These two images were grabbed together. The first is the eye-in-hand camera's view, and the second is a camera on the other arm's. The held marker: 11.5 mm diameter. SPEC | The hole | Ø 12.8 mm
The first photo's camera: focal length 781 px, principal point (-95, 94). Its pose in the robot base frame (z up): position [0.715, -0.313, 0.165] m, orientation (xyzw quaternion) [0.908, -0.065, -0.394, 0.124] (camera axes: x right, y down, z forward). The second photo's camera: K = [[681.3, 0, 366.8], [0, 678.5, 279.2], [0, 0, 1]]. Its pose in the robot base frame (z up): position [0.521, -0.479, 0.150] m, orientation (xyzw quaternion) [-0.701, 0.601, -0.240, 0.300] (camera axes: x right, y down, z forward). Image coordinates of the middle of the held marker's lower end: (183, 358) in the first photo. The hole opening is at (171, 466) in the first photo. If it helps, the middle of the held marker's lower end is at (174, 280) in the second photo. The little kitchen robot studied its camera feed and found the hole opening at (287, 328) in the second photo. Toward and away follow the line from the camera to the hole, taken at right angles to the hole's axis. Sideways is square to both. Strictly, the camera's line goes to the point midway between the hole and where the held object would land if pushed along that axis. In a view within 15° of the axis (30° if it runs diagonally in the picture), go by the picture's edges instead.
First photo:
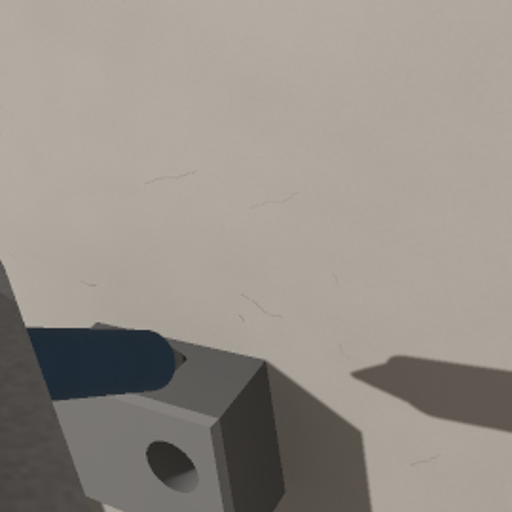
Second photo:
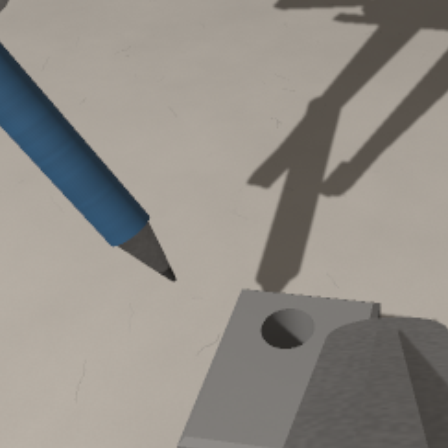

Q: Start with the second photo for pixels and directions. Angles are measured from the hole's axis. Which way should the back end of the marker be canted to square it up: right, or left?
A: It should be canted right.
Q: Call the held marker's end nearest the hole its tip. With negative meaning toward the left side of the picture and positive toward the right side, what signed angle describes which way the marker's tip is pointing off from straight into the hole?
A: +24°
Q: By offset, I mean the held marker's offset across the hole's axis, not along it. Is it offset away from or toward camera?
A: Away
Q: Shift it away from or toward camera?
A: Toward
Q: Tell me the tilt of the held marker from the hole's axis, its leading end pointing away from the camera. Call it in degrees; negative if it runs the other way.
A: -17
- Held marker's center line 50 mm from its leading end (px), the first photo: (57, 363)
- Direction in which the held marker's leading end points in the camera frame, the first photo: [0.67, 0.22, 0.70]
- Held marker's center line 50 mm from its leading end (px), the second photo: (28, 115)
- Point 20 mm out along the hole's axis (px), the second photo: (278, 268)
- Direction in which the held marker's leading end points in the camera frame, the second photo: [0.49, 0.71, 0.51]
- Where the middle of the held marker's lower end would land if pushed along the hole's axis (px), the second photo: (177, 287)
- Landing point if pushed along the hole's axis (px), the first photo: (189, 352)
